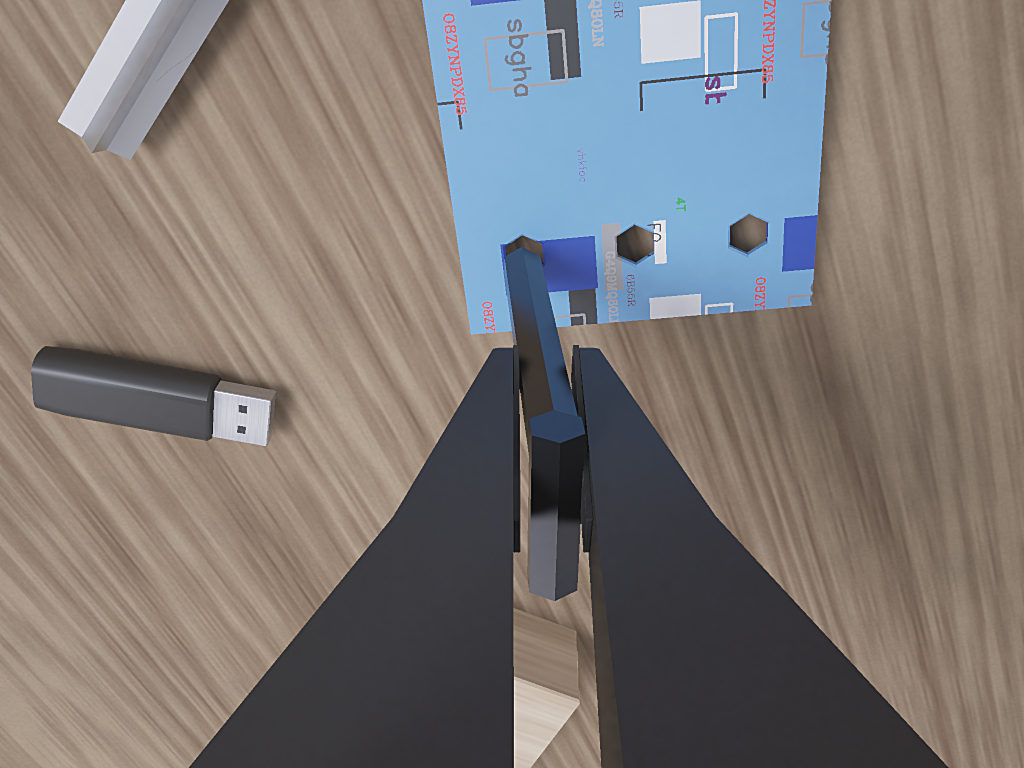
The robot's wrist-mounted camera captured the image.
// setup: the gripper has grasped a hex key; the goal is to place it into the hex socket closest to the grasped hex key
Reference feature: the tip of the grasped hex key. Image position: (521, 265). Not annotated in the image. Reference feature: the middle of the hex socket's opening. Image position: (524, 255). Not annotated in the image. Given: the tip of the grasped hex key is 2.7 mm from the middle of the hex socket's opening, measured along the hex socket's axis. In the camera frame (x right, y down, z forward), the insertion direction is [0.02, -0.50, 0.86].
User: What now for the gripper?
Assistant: Swing the hex key's rear end 4.9° left, pivoting on its tip. Roll it 6.3° counterclockwise, as seen from its rear end. Shift the hex key 0.7 mm towards the camera. Then push it straight in.
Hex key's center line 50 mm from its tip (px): (547, 403)
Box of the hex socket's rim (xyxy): [505, 236, 543, 274]
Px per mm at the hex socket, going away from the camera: 5.0
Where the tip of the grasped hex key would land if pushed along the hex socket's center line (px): (522, 259)
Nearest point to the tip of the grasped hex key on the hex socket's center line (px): (524, 261)
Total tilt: 4.9°
